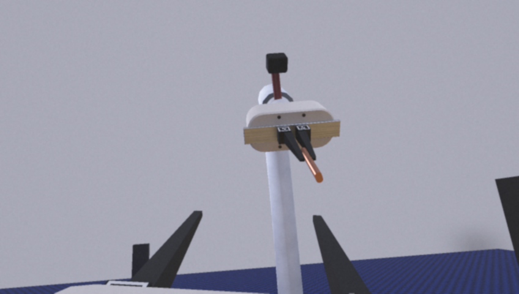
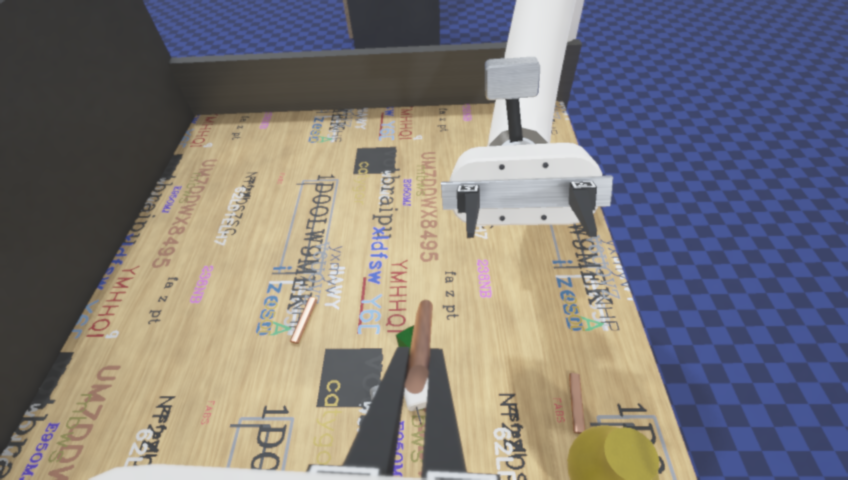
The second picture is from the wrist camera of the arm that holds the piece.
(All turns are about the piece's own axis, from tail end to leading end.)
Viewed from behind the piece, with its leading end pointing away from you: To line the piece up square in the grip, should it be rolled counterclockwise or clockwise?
Counterclockwise
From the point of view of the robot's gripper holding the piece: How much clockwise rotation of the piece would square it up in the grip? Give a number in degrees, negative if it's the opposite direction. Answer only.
-16
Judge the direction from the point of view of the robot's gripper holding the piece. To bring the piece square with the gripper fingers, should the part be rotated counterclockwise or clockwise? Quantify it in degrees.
16 degrees counterclockwise
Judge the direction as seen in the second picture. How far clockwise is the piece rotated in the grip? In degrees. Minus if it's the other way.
16
